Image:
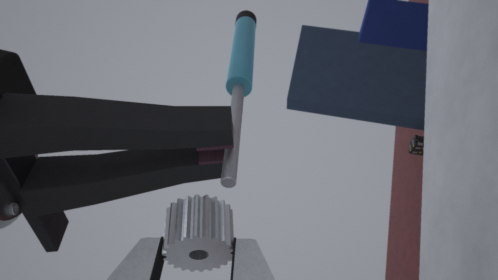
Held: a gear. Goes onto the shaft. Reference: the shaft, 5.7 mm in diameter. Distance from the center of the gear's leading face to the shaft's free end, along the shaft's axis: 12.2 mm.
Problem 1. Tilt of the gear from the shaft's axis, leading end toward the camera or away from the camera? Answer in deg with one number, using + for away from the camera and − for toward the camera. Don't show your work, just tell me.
-5
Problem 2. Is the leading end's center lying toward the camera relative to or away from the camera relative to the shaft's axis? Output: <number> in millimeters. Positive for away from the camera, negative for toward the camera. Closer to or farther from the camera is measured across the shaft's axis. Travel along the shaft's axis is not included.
4.5
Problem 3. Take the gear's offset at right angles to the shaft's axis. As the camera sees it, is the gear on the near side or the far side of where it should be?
the far side
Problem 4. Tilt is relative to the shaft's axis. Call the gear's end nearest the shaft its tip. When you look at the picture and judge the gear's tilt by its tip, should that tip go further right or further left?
The tip should go further right.
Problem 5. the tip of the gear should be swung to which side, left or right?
right
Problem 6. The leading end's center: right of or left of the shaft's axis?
left
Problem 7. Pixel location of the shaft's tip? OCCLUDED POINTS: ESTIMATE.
(228, 183)
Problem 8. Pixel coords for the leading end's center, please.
(199, 214)
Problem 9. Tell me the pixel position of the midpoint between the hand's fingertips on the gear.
(199, 243)
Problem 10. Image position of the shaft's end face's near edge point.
(229, 177)
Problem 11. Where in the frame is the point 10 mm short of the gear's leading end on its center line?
(199, 240)
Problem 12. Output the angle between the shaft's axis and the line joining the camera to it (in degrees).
46
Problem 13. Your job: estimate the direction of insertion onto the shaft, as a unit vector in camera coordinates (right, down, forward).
[0.03, -0.63, 0.78]
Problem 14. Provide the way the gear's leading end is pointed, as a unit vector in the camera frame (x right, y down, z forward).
[-0.07, -0.71, 0.70]
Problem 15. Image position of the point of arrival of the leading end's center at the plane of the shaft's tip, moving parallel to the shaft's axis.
(204, 188)
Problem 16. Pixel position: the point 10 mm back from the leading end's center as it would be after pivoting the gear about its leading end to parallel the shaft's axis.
(195, 238)
